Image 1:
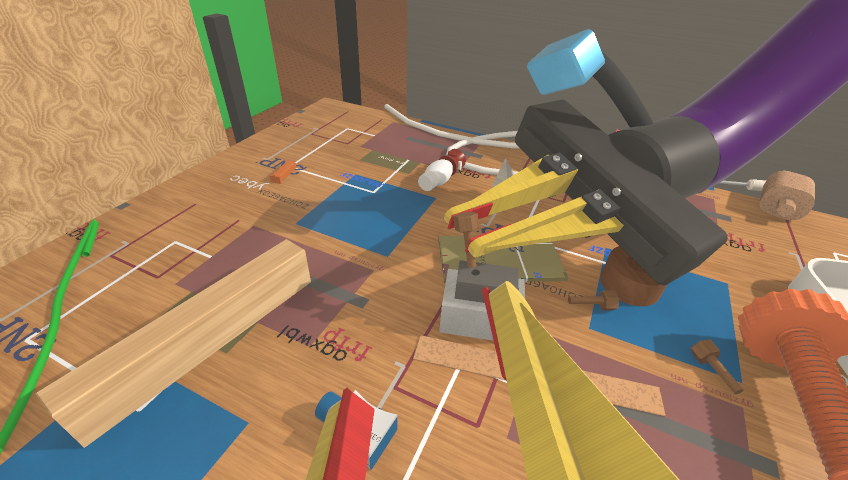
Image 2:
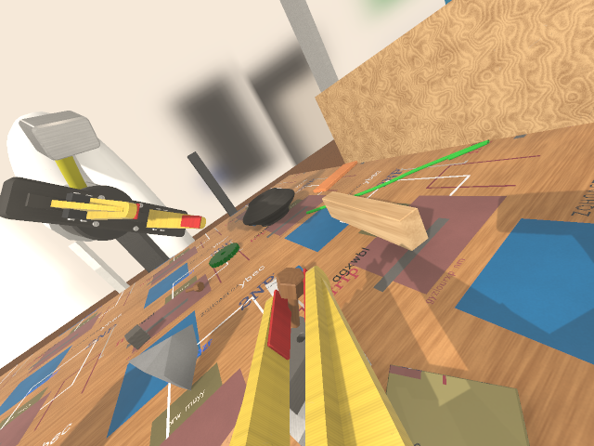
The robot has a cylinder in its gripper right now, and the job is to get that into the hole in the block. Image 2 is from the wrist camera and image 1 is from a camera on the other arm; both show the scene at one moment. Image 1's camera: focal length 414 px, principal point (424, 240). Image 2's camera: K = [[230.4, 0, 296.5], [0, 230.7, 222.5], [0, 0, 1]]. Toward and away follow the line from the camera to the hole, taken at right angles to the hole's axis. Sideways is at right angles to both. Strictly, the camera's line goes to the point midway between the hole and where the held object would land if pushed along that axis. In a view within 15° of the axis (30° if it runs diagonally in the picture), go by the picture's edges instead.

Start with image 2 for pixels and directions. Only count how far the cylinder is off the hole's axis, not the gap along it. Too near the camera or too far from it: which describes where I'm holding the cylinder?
Too far from it.
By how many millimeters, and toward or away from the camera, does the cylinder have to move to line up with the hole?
2.7 mm toward the camera.
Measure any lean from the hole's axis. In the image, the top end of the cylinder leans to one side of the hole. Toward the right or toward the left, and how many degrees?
Toward the right, 21°
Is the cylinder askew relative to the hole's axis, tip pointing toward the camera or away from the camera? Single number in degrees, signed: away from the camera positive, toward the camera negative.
+16
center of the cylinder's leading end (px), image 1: (472, 266)
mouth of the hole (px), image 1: (475, 272)
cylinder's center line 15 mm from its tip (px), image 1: (468, 240)
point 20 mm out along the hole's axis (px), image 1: (479, 245)
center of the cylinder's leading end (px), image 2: (295, 323)
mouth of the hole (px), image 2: (301, 337)
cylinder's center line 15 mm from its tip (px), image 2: (293, 300)
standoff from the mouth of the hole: 6.1 mm
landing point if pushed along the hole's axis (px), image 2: (301, 331)
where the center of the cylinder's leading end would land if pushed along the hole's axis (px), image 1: (470, 274)
